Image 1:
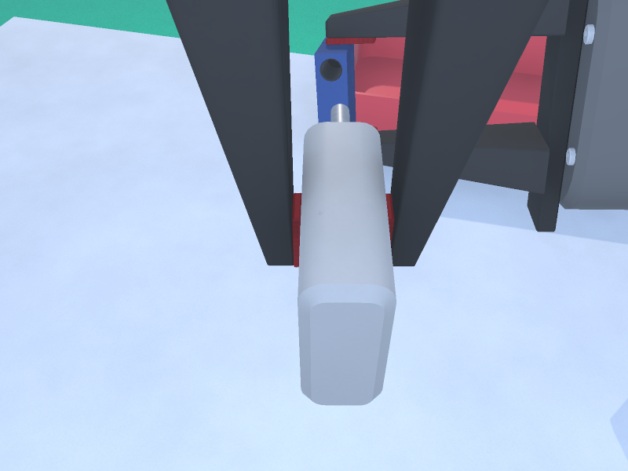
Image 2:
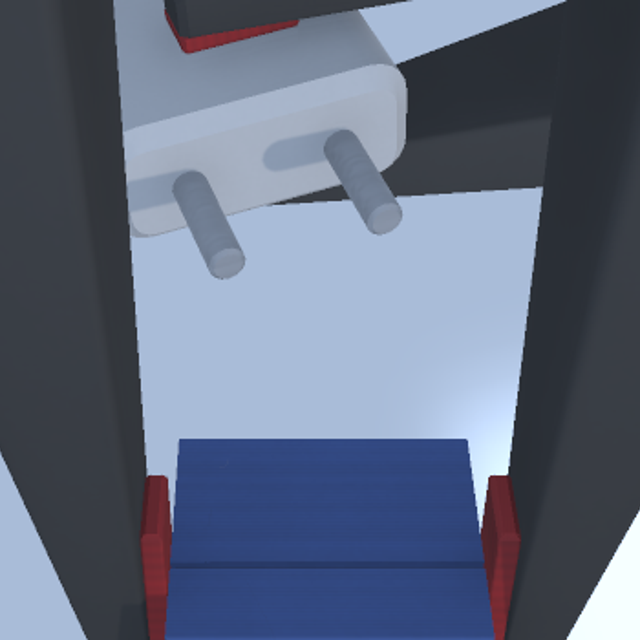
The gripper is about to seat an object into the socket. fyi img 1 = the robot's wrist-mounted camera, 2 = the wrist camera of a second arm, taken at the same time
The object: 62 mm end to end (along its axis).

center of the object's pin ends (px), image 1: [338, 142]
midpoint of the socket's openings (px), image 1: [332, 102]
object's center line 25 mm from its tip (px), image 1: [340, 213]
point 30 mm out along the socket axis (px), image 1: [319, 136]
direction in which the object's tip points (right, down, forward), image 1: [0.01, -0.73, 0.68]
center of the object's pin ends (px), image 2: [308, 244]
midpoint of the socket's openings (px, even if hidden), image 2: [322, 473]
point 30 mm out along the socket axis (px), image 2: [316, 292]
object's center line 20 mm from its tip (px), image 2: [252, 140]
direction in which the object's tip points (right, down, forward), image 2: [0.33, 0.75, -0.57]
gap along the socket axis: 32.2 mm
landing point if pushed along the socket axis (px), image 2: [313, 434]
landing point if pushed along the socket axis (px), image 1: [350, 105]
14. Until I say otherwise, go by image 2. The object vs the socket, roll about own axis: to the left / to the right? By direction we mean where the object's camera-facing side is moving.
left
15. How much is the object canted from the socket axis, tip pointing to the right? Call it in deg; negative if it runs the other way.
19
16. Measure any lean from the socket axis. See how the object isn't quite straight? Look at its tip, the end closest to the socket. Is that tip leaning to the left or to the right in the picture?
Right
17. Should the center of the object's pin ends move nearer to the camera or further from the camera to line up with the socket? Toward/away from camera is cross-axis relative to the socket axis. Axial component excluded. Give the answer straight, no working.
further
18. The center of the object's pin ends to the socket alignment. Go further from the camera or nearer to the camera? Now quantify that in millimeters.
5.1 mm further
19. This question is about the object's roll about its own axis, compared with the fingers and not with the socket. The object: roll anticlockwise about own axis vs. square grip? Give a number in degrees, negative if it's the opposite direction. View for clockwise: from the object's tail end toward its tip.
0
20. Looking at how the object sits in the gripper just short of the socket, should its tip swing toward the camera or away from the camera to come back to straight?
Its tip should swing 7° toward the camera.
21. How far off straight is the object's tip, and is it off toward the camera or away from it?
7°, away from the camera
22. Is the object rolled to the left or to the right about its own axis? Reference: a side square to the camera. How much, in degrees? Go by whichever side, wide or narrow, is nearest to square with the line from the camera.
19° right
